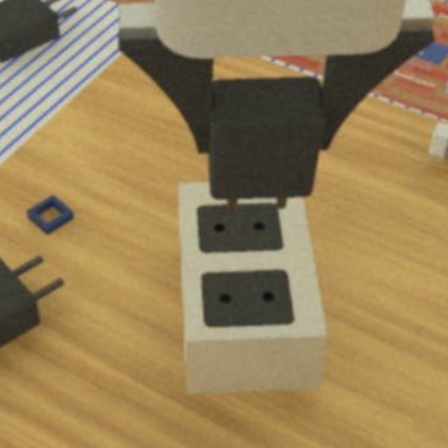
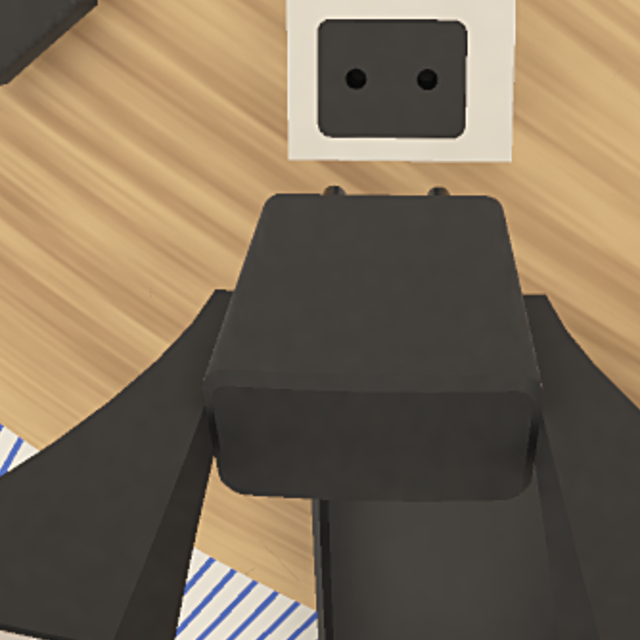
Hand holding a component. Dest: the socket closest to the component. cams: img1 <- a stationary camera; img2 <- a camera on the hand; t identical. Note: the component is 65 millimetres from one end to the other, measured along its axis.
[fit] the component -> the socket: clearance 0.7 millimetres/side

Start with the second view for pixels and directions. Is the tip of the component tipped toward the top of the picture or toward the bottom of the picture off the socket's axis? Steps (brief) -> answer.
Tip at (386, 195)
50 mm back along its center line: (376, 369)
If it were straight, that would be at (372, 305)
The difference has a component of 67.3 px toward the bottom of the picture
At about 7.02 px/mm, that's 67.3 / 7.02 = 9.6 mm
Its back end leans asin(9.6 / 50) = 11° that way, so its tip points toward the top of the picture
Answer: up
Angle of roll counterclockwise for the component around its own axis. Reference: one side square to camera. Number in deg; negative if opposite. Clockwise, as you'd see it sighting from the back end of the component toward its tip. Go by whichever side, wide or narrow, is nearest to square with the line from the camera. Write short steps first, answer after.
Across its tip, its midline runs from (323, 194) to (449, 195)
Square to the camera, that would run from (323, 191) to (449, 198)
So it's rolled about 3° counterclockwise
Answer: 3
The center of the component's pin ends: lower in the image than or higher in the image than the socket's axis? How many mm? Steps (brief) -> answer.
Tip at (386, 195), socket at (391, 79)
Gap along the axis ≈ 69.4 mm
Pushed straight in, it lands at (395, 124)
Its miss has a component of 45.1 px toward the bottom of the picture
Scale that way ≈ 3.7 px/mm
Offset = 45.1 / 3.7 = 12.2 mm
Answer: lower, 12.2 mm
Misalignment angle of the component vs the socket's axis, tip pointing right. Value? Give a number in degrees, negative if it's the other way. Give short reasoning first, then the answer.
Tip at (386, 195)
50 mm back along its center line: (376, 369)
If it were straight, that would be at (372, 305)
The difference has a component of 2.7 px right
At about 7.94 px/mm, that's 2.7 / 7.94 = 0.3 mm
Its back end leans asin(0.3 / 50) = 0° that way
Answer: 0
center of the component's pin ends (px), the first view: (256, 206)
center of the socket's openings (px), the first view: (246, 297)
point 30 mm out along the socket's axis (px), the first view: (248, 251)
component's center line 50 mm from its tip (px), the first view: (264, 125)
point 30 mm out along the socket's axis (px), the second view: (387, 96)
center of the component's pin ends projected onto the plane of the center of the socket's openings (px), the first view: (251, 319)
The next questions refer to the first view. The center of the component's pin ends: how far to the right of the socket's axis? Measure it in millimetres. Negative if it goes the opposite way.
2.5
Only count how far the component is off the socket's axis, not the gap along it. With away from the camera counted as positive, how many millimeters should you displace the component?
12.0 mm
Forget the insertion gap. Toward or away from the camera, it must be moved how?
Away from the camera
